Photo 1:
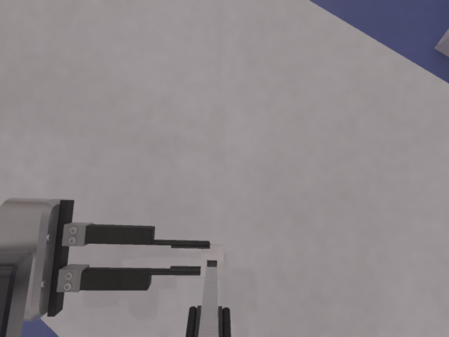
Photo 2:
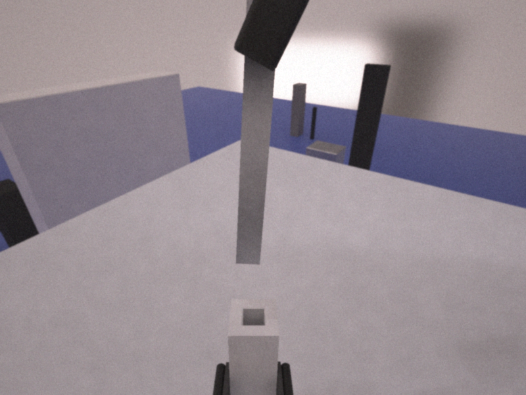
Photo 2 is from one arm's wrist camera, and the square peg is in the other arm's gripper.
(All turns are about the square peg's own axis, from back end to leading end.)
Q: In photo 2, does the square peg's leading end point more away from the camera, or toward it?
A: away
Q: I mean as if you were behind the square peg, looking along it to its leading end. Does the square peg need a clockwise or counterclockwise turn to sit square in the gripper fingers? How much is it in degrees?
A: 0 degrees
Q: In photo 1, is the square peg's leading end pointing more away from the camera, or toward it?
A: away
